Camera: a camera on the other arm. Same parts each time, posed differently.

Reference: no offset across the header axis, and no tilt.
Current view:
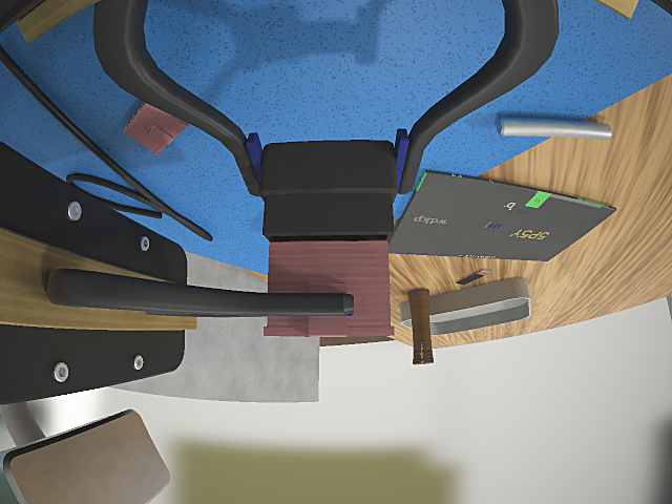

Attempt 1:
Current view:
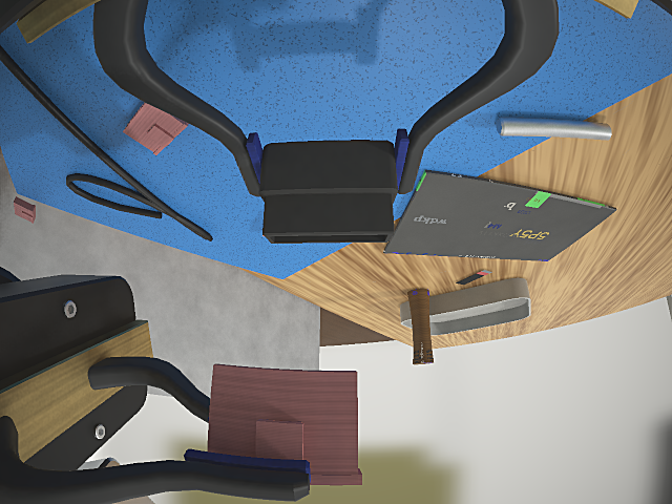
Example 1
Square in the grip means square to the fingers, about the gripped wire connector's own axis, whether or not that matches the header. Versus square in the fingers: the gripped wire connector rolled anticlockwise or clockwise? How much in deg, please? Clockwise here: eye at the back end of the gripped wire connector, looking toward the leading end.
Anticlockwise, 0.6°

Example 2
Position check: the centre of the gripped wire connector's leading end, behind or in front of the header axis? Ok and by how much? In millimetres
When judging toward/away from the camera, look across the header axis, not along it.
In front, 10.0 mm

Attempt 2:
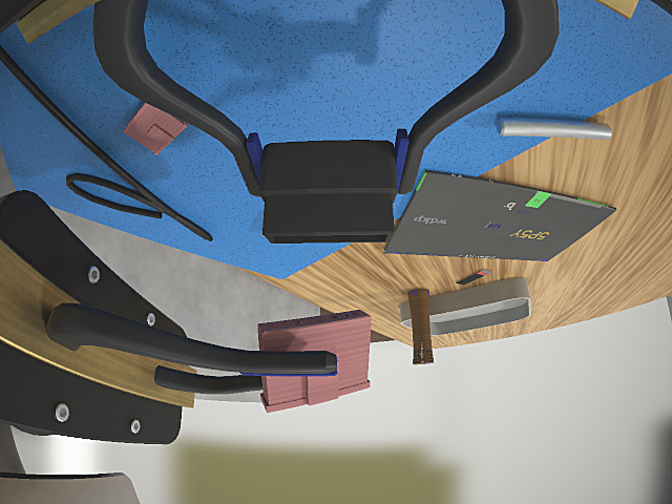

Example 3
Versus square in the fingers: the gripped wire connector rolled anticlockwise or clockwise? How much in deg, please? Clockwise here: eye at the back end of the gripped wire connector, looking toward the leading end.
Clockwise, 29.7°

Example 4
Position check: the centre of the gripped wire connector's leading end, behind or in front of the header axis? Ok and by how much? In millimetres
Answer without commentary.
Behind, 3.0 mm

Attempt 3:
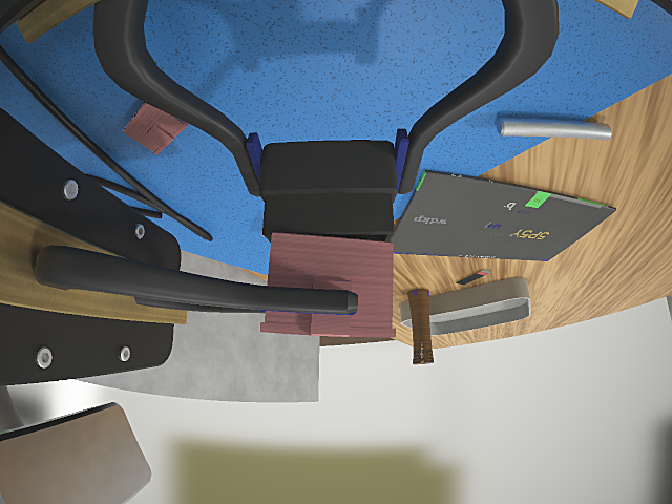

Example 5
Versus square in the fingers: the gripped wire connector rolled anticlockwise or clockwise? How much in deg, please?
Clockwise, 7.6°

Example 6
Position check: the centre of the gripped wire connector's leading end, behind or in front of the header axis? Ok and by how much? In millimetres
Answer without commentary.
In front, 2.1 mm
